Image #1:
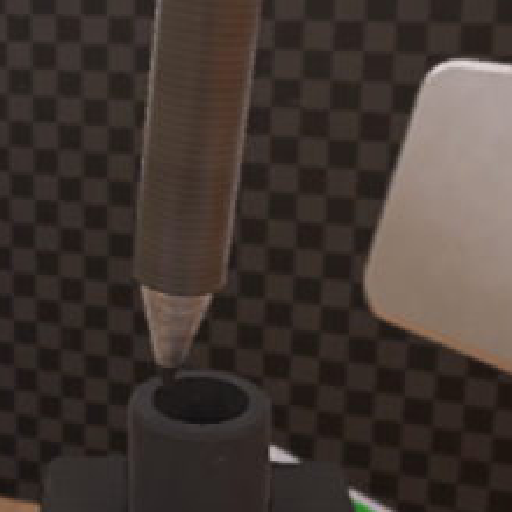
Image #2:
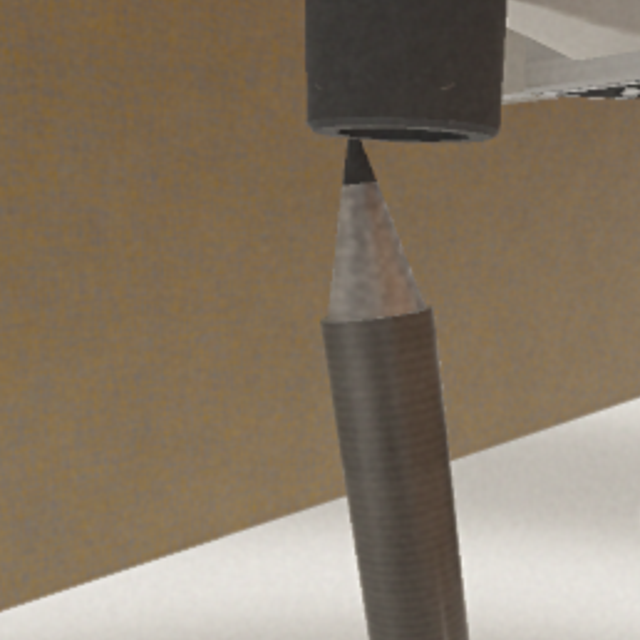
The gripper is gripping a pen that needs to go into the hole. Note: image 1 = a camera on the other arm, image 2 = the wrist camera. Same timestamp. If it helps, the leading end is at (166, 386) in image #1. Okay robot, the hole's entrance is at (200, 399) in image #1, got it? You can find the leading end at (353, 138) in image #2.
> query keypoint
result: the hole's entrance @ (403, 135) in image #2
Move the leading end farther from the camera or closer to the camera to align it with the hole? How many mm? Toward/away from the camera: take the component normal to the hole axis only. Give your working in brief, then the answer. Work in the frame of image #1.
Image #1: leading end at (166, 386), hole at (200, 399)
Image #2: leading end at (353, 138), hole at (403, 135)
Let g be the gap along the axis, d the offset away from image #1's camera, and s the offset to the right in image #1
s ≈ -3.0 mm
In image #1 it looks 0.9 mm out along the axis: 0.89 g + 0.46 d + 0.01 s = 0.9
In image #2 it looks -3.1 mm across the axis (right is positive): -0.78 d + 0.62 s = -3.1
Solving: g = 0.2 mm, d = 1.6 mm
Answer: closer, 1.6 mm
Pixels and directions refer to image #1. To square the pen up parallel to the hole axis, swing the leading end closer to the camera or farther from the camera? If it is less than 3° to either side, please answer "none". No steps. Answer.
closer
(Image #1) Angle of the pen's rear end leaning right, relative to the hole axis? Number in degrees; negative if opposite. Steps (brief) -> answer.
Leading end at (166, 386)
30 mm back along its center line: (204, 47)
If it were straight, that would be at (169, 39)
The difference has a component of 34.5 px right
At about 12.75 px/mm, that's 34.5 / 12.75 = 2.7 mm
Its rear end leans asin(2.7 / 30) = 5° that way, so its leading end points left
Answer: +5
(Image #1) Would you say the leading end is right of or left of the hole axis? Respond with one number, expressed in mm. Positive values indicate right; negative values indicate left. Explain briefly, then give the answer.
Leading end at (166, 386), hole at (200, 399)
Gap along the axis ≈ 0.2 mm
Pushed straight in, it lands at (166, 389)
Its miss has a component of 34.4 px left
Scale that way ≈ 11.65 px/mm
Offset = 34.4 / 11.65 = 3.0 mm
Answer: -3.0
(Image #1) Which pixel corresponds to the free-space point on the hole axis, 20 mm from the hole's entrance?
(204, 168)
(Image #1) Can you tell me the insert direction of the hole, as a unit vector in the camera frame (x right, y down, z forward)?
[-0.01, 0.98, 0.18]
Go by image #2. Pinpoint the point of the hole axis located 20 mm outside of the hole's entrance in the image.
(395, 449)
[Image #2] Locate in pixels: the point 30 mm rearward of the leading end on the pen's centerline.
(410, 574)
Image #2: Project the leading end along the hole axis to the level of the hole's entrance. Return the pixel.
(353, 135)
